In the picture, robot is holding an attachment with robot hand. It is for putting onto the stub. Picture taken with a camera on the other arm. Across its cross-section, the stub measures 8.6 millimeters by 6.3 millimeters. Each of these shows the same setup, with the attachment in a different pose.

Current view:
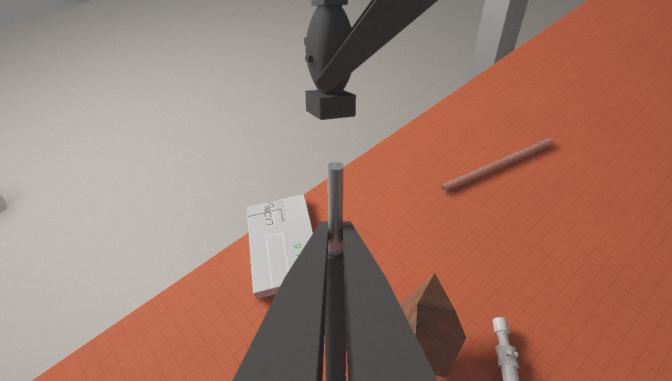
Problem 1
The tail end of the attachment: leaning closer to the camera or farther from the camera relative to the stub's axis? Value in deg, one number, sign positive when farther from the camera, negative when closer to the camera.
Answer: 0
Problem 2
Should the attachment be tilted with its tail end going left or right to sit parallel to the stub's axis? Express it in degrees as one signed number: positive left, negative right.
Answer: 0

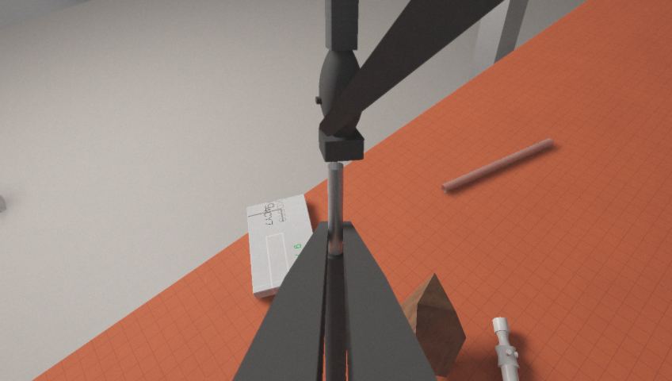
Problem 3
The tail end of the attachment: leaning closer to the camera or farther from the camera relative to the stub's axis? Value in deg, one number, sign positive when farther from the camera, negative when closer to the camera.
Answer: -2
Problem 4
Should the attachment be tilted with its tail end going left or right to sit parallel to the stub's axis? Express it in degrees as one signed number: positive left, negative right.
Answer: 0

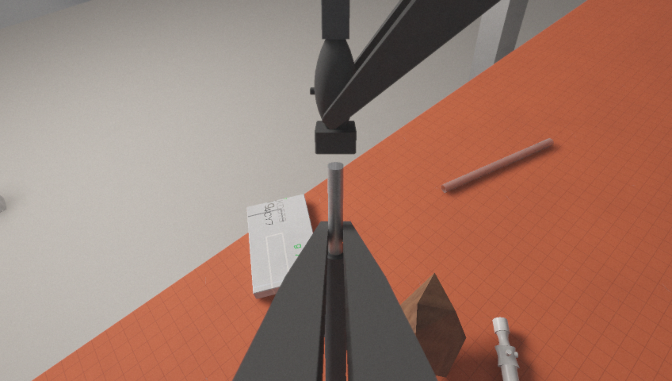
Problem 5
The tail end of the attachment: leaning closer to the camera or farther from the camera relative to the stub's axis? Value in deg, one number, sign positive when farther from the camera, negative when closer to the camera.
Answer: 0
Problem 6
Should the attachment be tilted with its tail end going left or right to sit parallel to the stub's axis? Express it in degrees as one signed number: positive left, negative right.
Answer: 0

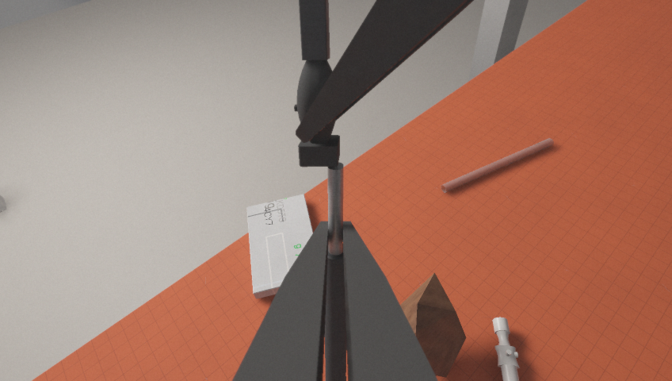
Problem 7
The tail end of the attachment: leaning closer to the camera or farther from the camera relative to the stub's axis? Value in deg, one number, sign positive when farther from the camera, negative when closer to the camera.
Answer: +3
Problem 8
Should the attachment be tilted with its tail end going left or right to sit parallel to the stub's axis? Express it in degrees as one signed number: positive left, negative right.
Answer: -1

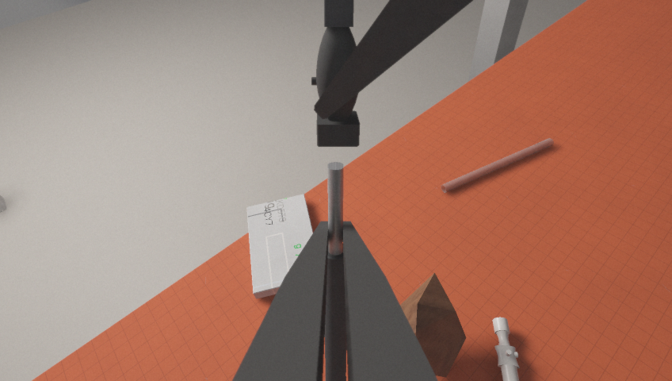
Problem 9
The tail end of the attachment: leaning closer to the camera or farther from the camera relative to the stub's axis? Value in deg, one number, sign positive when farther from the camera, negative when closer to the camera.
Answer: -3
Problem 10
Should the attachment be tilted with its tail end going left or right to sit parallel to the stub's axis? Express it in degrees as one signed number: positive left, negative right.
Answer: 0
